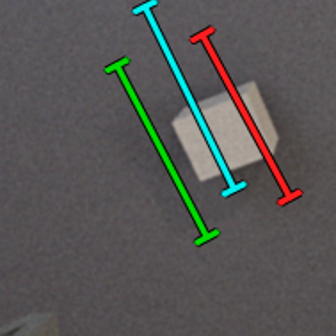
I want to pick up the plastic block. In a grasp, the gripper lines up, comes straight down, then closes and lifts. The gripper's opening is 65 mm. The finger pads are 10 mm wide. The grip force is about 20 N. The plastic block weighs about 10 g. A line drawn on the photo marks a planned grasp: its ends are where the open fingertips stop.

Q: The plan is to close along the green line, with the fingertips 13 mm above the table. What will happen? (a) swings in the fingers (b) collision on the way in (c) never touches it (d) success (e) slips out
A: c
